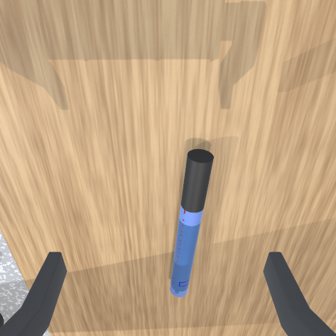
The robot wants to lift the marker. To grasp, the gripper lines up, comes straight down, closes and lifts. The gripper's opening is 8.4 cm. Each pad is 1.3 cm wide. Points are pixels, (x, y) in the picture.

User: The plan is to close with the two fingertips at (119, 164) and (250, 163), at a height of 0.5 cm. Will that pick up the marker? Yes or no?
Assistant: Yes
